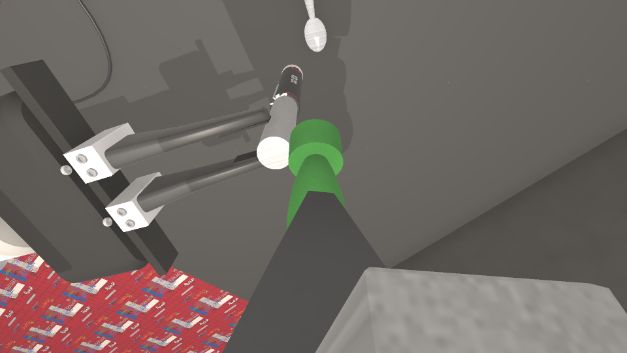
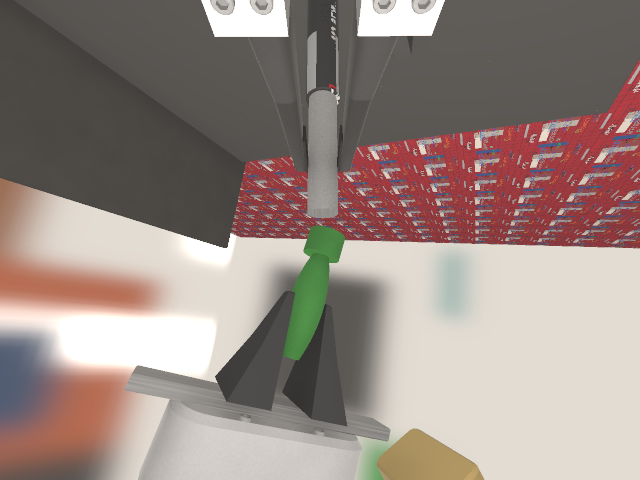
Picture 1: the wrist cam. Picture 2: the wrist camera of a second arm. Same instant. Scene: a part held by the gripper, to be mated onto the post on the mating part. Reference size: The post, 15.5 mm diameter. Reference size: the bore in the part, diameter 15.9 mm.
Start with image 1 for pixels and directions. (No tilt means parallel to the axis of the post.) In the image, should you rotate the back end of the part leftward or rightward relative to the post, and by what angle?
Leftward, 1.6°
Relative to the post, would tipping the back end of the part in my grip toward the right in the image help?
No
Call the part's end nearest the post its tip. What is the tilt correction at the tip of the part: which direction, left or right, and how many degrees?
Right, 1.6°
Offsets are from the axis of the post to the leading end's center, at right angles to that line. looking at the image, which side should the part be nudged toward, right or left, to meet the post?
left
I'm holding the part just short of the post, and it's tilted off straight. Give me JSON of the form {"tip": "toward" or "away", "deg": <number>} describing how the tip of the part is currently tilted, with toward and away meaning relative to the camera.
{"tip": "toward", "deg": 17.2}
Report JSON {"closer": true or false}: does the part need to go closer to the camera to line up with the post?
{"closer": false}
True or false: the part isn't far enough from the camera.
True
